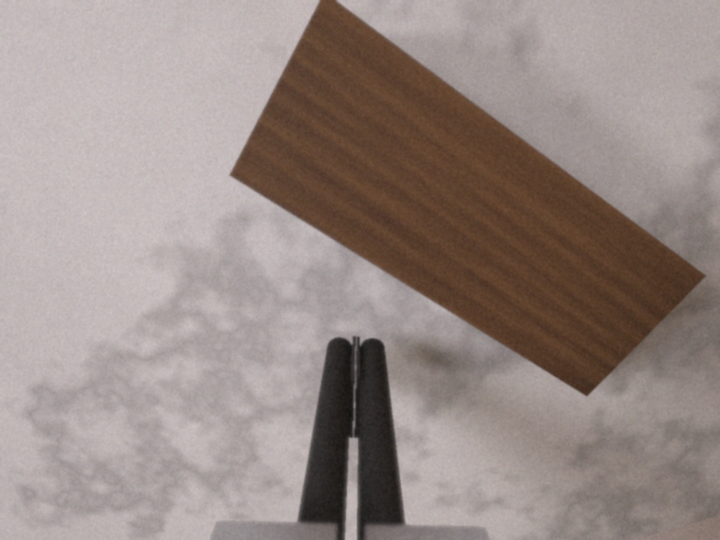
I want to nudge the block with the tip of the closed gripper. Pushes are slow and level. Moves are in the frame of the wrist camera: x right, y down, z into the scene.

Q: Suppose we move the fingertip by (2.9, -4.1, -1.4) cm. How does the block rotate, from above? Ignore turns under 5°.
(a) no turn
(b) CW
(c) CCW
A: a

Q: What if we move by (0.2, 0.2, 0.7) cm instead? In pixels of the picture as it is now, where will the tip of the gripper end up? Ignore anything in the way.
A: (360, 365)

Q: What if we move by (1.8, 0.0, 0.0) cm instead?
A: (409, 364)

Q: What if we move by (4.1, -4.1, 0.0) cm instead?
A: (479, 238)
